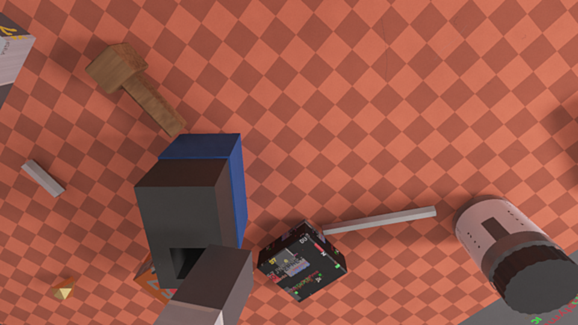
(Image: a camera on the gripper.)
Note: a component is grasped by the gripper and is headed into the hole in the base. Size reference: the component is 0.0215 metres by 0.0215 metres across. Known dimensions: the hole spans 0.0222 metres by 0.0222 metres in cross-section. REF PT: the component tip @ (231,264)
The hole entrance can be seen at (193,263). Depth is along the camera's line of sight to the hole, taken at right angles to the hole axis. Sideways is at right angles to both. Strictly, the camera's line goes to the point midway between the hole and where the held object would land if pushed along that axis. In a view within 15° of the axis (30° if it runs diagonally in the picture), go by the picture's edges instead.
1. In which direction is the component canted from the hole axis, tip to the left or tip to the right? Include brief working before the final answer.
Tip at (231,264)
30 mm back along its center line: (203,315)
If it were straight, that would be at (218,317)
The difference has a component of 14.4 px to the left
At about 2.48 px/mm, that's 14.4 / 2.48 = 5.8 mm
Its tail end leans asin(5.8 / 30) = 11° that way, so its tip points to the right
Answer: Right
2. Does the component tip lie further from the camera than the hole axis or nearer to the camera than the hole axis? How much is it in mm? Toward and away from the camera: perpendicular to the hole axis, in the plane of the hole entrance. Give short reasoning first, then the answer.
Tip at (231,264), hole at (193,263)
Gap along the axis ≈ 12.6 mm
Pushed straight in, it lands at (236,247)
Its miss has a component of 28.1 px nearer to the camera
Scale that way ≈ 1.43 px/mm
Offset = 28.1 / 1.43 = 19.7 mm
Answer: Nearer, 19.7 mm
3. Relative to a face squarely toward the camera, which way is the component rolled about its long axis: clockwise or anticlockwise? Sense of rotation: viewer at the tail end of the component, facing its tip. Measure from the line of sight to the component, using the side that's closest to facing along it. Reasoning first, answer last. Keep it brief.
Across its tip, its midline runs from (211,261) to (252,268)
Square to the camera, that would run from (212,253) to (251,275)
So it's rolled about 26° anticlockwise
Answer: Anticlockwise
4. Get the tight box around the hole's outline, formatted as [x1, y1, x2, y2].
[169, 247, 215, 279]
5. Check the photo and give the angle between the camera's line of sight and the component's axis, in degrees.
48 degrees
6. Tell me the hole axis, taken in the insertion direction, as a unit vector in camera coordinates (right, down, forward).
[0.02, -0.43, 0.90]
